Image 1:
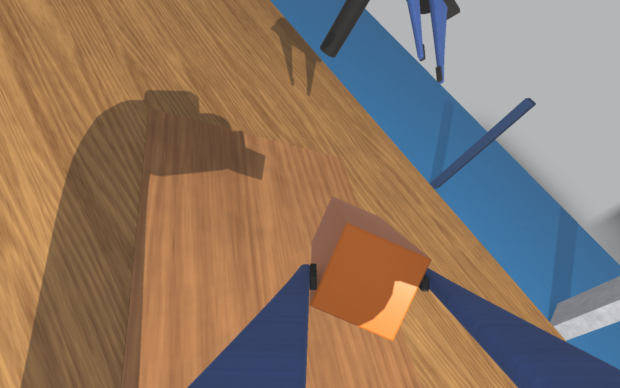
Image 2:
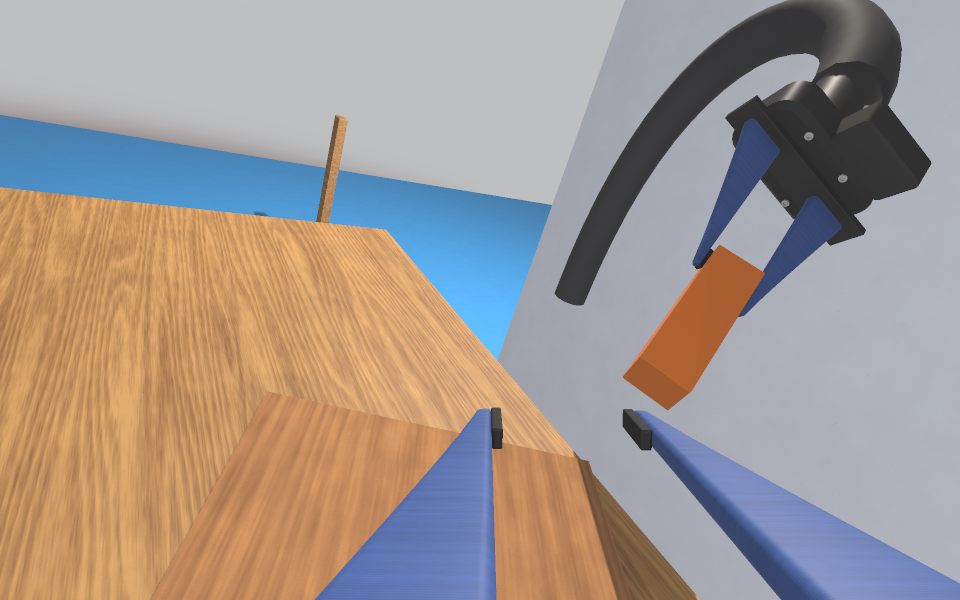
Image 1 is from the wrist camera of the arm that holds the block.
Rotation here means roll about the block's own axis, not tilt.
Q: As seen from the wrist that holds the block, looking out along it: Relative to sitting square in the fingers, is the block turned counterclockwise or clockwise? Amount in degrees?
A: clockwise, 23°

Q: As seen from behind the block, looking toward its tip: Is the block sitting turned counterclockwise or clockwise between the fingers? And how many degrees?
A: clockwise, 23°

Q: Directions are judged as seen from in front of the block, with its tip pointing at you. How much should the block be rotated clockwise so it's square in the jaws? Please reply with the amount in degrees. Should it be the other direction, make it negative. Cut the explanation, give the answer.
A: 23
